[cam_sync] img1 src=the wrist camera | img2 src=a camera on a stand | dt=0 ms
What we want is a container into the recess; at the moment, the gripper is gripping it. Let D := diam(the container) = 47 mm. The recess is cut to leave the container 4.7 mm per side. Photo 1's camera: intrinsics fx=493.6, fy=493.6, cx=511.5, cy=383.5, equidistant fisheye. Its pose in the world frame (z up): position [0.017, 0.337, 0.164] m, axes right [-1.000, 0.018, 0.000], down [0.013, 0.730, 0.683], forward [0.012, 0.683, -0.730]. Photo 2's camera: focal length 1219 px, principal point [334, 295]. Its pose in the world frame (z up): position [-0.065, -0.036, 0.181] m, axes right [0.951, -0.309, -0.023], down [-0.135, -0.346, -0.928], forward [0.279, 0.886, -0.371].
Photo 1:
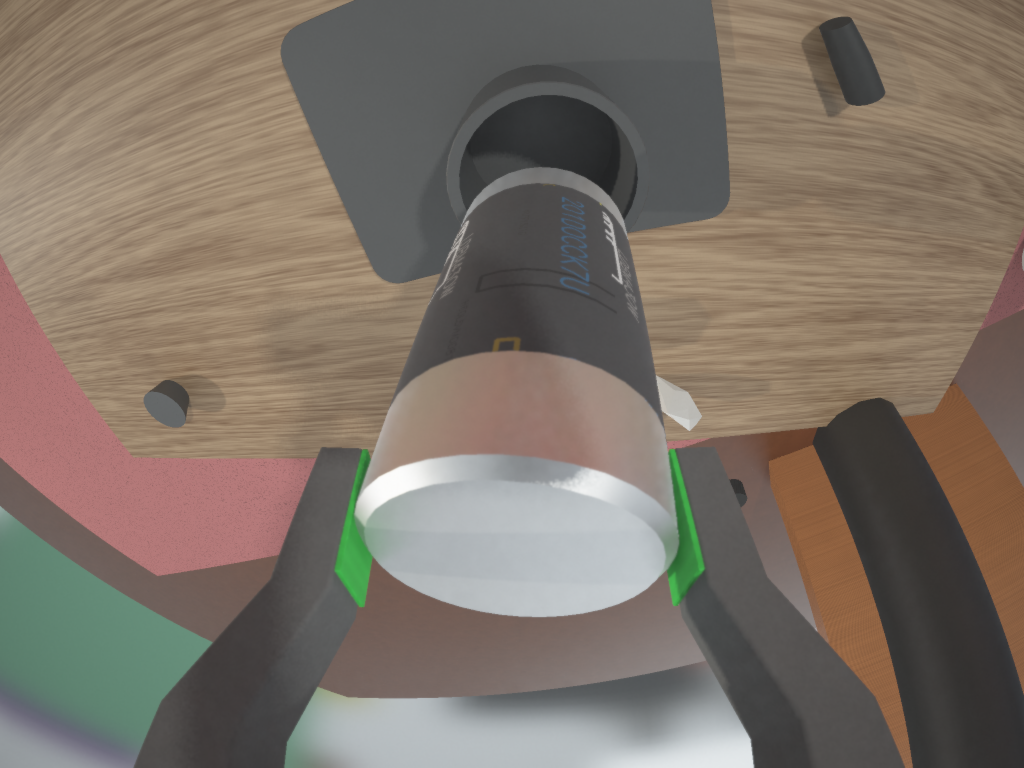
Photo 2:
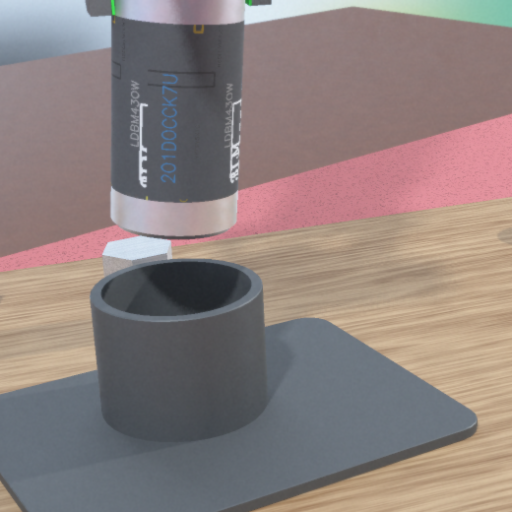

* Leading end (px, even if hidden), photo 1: [544, 242]
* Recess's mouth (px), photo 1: [549, 181]
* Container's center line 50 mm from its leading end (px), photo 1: [533, 355]
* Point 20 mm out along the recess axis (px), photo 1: [554, 205]
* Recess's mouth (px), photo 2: [176, 287]
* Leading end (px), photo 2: [174, 222]
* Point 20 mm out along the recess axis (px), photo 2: [172, 236]
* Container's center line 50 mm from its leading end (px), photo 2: [176, 90]
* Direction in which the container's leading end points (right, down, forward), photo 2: [-0.06, 0.94, 0.34]
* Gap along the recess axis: 21.9 mm
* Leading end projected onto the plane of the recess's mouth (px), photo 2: [178, 276]
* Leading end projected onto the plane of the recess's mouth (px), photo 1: [540, 212]

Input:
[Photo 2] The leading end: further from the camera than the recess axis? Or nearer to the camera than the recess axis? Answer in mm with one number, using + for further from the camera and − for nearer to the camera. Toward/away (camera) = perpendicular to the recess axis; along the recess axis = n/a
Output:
11.1

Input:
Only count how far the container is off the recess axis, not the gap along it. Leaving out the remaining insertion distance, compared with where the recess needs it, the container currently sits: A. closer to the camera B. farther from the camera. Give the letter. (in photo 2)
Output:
B

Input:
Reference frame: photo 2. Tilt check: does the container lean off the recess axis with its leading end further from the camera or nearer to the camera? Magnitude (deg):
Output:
Nearer, 1°

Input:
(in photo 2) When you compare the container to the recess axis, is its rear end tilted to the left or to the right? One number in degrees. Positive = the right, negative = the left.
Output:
5

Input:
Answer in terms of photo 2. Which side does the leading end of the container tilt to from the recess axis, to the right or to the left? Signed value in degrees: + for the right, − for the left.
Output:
-5
